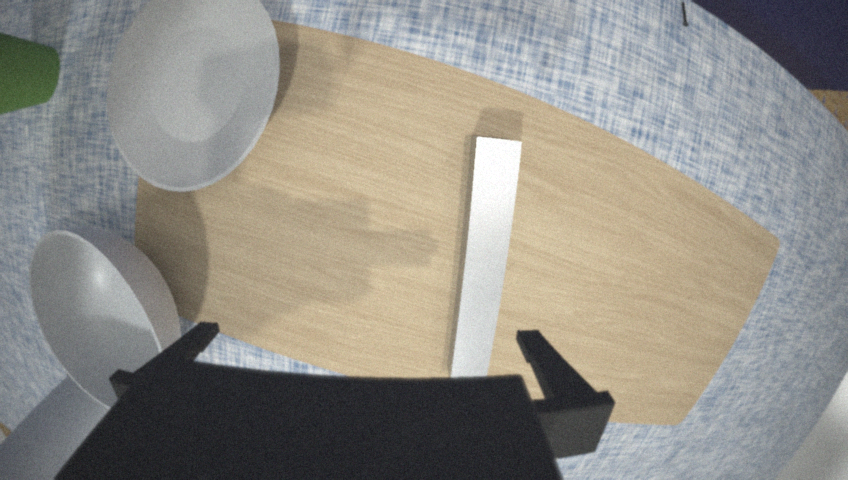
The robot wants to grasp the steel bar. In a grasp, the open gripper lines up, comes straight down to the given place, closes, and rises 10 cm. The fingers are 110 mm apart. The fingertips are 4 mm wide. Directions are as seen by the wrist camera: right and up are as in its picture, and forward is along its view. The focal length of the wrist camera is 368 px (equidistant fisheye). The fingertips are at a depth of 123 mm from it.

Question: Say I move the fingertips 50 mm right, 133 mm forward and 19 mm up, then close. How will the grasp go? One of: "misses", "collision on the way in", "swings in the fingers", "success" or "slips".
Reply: success

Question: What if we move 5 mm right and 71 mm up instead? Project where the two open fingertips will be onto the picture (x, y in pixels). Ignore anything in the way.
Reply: (231, 138) and (528, 136)

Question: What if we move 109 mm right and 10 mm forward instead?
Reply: (509, 328) and (718, 309)

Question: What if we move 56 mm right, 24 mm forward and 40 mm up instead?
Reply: (370, 221) and (621, 225)

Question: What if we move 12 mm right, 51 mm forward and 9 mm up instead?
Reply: (292, 287) and (515, 289)
